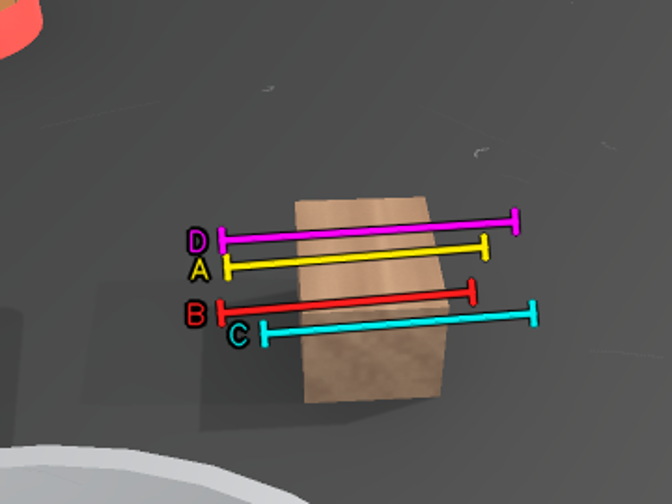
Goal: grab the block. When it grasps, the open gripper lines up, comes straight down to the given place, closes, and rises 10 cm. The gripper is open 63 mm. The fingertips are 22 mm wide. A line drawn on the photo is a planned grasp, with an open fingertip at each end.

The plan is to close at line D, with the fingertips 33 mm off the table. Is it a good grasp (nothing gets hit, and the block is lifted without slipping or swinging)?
No
